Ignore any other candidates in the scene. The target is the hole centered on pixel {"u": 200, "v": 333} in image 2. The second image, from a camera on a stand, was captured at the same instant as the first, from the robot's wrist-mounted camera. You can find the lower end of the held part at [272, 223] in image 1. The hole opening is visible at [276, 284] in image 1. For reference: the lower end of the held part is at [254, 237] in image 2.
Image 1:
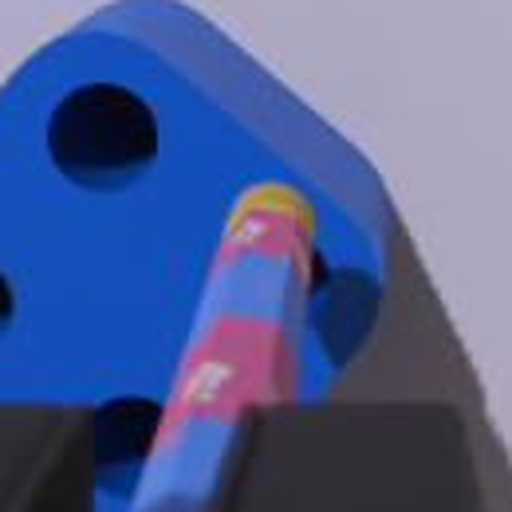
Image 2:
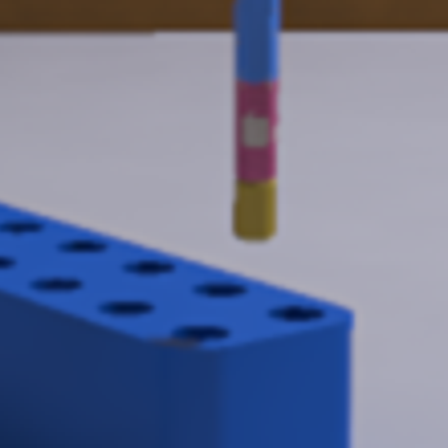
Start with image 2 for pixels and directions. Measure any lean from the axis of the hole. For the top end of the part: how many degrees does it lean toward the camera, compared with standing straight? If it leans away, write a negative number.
+2°

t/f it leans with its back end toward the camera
true

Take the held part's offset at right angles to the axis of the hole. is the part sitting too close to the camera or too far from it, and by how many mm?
too close to the camera, 3.1 mm
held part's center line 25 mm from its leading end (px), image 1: [260, 277]
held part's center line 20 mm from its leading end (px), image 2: [256, 139]
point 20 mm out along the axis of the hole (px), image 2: [200, 236]
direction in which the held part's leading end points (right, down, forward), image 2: [0.01, 0.96, 0.27]
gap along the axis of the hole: 20.5 mm
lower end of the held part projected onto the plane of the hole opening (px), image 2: [254, 337]
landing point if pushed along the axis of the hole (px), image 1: [286, 186]

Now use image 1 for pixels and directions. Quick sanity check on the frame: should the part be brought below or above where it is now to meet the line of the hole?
Below

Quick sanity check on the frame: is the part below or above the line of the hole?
Above
